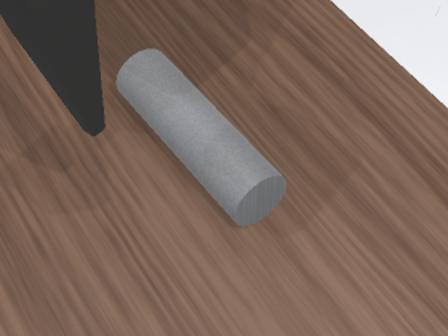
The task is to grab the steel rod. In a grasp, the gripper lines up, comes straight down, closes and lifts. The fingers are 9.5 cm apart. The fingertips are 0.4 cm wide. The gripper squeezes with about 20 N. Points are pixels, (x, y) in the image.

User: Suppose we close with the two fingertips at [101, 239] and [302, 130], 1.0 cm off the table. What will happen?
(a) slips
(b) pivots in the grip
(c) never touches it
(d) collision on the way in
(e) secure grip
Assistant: e
